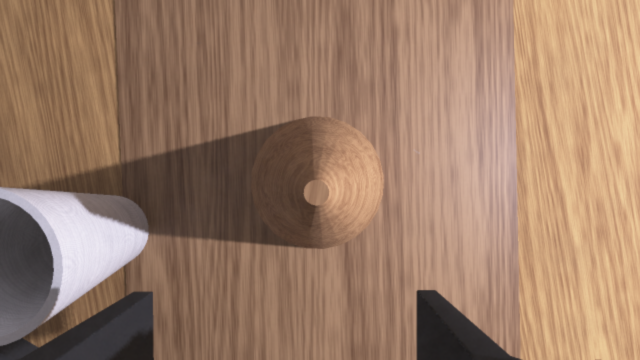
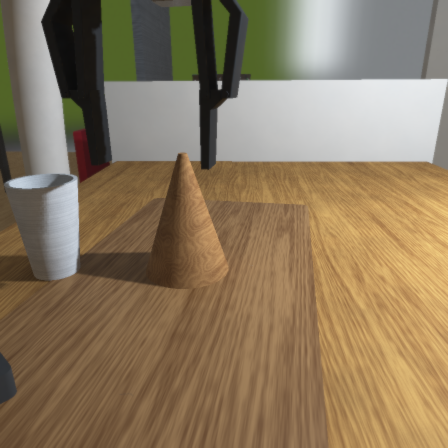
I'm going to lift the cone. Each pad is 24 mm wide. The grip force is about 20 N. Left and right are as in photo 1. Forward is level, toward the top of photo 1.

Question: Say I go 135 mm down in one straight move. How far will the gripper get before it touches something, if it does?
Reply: About 117 mm
